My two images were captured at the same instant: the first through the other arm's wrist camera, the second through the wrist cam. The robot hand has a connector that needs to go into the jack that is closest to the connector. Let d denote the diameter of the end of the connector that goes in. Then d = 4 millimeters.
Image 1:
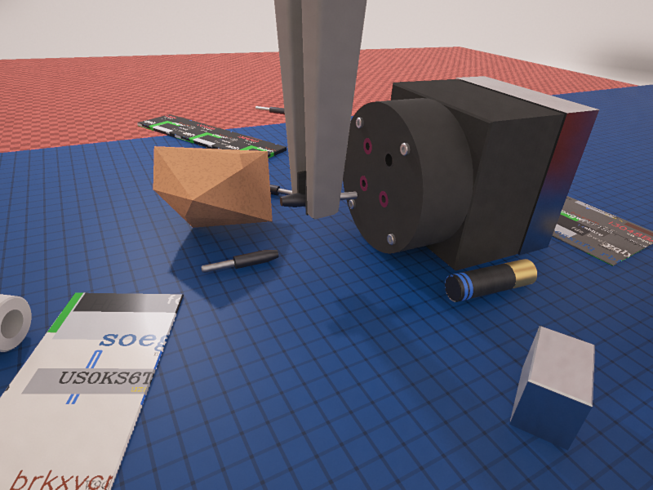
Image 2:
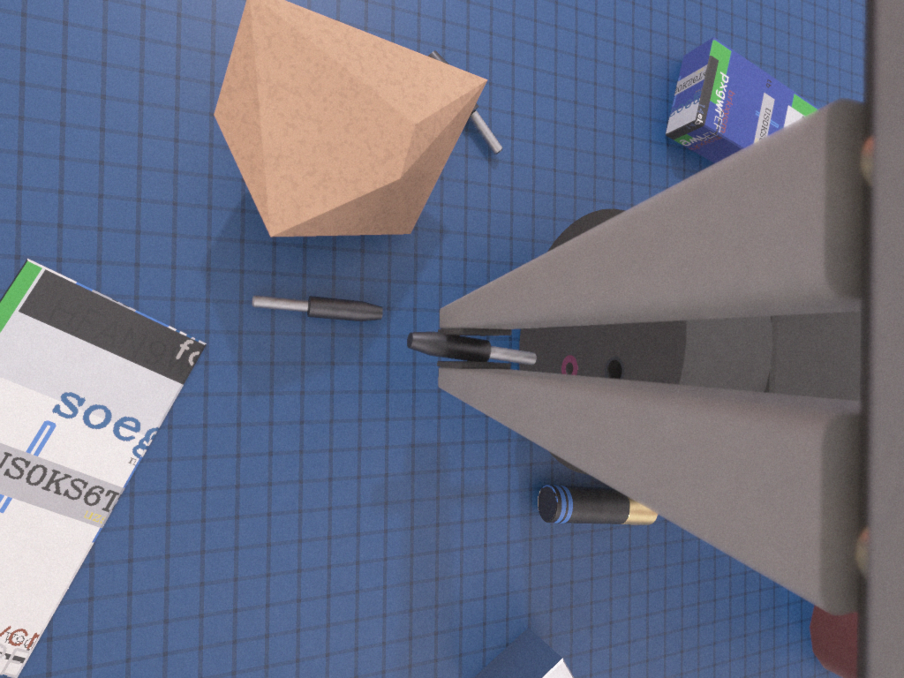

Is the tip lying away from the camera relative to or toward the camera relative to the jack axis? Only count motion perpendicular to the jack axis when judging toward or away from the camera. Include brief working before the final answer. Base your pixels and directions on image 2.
Image 2: tip at (534, 358), jack at (569, 368)
Image 1: tip at (356, 195), jack at (383, 199)
Let g be the gap along the axis, d the offset away from image 2's camera, and s the offset downward in image 2
s ≈ -2.4 mm
In image 2 it looks 11.2 mm out along the axis: 0.82 g + 0.57 d = 11.2
In image 1 it looks -4.7 mm across the axis (down is positive): 0.86 d + 0.52 s = -4.7
Solving: g = 16.4 mm, d = -4.0 mm
Answer: Toward
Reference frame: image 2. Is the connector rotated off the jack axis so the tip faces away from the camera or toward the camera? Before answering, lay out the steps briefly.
Tip at (534, 358)
30 mm back along its center line: (450, 346)
If it were straight, that would be at (447, 352)
The difference has a component of 1.7 px toward the camera
At about 1.28 px/mm, that's 1.7 / 1.28 = 1.3 mm
Its back end leans asin(1.3 / 30) = 2° that way, so its tip points away from the camera
Answer: Away
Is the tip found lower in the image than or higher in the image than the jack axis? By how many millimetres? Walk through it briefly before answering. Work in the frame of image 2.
Tip at (534, 358), jack at (569, 368)
Gap along the axis ≈ 16.4 mm
Pushed straight in, it lands at (577, 362)
Its miss has a component of 7.2 px up in the image
Scale that way ≈ 2.99 px/mm
Offset = 7.2 / 2.99 = 2.4 mm
Answer: 2.4 mm higher
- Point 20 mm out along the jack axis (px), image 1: (352, 204)
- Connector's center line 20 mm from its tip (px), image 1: (322, 198)
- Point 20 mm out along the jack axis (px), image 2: (517, 365)
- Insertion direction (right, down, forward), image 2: [0.92, 0.07, 0.38]
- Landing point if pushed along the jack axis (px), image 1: (382, 190)
